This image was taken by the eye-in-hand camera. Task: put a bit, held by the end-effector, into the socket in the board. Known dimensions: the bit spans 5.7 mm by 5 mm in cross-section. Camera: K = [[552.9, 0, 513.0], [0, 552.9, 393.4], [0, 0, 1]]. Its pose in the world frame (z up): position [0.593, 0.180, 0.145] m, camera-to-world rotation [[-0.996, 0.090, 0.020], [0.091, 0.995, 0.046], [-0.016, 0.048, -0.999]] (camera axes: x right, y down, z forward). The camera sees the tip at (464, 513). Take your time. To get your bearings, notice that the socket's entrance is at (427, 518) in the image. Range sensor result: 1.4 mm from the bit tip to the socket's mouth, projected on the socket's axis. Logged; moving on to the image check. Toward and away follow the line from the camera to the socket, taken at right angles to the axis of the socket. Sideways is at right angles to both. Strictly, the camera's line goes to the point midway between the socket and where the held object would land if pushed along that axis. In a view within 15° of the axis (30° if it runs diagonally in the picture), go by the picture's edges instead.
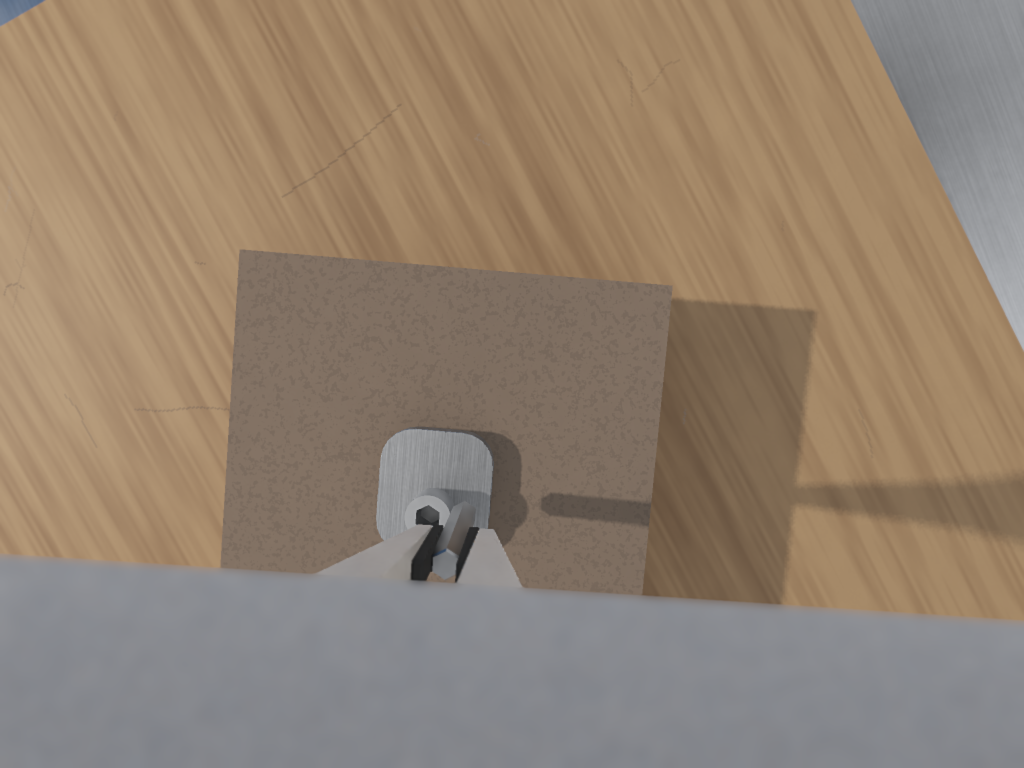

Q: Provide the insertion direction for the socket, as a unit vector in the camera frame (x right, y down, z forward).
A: [0.02, -0.05, 1.00]
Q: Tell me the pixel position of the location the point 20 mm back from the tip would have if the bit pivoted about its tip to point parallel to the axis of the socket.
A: (453, 541)
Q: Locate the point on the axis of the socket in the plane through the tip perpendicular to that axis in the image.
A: (426, 519)
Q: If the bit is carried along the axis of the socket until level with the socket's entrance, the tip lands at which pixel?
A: (464, 511)
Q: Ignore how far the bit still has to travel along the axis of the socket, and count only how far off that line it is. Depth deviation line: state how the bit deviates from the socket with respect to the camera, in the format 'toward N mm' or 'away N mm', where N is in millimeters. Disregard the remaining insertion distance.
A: toward 5.3 mm
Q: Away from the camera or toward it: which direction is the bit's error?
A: Toward the camera.
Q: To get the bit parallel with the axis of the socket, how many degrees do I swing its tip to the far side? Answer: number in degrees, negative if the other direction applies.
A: 1.5
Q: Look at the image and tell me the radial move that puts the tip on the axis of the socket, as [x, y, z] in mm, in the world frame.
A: [8.6, 0.8, 0.0]
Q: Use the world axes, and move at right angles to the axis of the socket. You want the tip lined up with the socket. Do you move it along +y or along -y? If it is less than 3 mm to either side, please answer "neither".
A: neither
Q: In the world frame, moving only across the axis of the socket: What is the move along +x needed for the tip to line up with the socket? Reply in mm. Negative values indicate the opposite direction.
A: 8.6
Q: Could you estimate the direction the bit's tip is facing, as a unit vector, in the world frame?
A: [0.00, -0.03, -1.00]
